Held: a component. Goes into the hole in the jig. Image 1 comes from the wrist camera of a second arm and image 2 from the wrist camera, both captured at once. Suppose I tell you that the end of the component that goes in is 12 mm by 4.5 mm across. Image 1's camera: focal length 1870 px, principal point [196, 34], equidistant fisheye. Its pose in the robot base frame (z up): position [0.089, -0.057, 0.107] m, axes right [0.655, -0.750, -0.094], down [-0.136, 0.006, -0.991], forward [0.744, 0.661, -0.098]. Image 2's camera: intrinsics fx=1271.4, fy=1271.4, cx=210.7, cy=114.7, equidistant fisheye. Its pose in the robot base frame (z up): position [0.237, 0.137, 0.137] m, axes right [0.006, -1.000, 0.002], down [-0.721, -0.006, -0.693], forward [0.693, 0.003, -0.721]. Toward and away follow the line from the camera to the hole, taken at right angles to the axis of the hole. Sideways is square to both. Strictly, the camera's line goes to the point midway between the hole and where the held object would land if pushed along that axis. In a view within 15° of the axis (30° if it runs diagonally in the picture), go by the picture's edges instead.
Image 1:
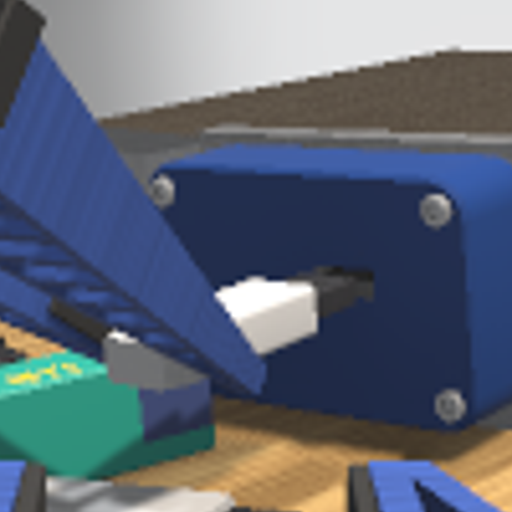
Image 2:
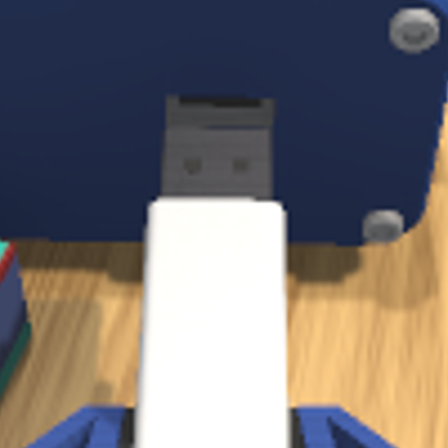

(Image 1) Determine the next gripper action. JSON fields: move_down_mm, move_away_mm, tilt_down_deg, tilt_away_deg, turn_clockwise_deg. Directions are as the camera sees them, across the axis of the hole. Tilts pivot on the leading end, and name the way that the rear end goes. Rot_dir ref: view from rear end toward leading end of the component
{"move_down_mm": 0.0, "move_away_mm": -0.3, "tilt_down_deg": 0, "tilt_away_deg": 0, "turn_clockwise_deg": 0}
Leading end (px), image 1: [328, 288]
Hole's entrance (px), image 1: [344, 282]
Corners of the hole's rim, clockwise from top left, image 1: [314, 264], [373, 270], [375, 299], [317, 293]
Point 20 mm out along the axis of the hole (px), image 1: [271, 310]
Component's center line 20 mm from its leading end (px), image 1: [254, 317]
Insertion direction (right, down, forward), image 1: [0.66, -0.14, 0.74]
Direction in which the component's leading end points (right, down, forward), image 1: [0.66, -0.14, 0.74]
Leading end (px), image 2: [217, 141]
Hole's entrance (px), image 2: [219, 112]
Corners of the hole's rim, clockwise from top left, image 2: [164, 96], [275, 97], [273, 128], [165, 127]
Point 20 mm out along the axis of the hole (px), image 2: [217, 249]
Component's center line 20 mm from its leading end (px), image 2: [214, 283]
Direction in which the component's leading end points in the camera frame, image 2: [0.02, -0.72, 0.69]
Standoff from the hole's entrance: 4 mm
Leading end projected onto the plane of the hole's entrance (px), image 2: [217, 113]
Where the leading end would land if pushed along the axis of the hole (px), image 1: [343, 282]
